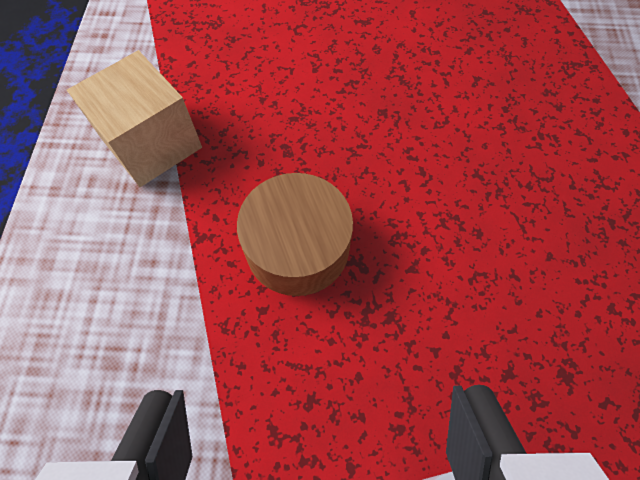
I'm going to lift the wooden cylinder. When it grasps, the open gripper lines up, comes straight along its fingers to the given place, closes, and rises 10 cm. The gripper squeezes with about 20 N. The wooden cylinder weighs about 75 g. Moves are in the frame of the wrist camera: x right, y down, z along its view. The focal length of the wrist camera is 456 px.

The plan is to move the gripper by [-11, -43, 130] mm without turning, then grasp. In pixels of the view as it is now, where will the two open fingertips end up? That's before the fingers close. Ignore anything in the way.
[234, 254] and [363, 252]

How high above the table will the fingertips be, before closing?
35 mm

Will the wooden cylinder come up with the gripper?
No
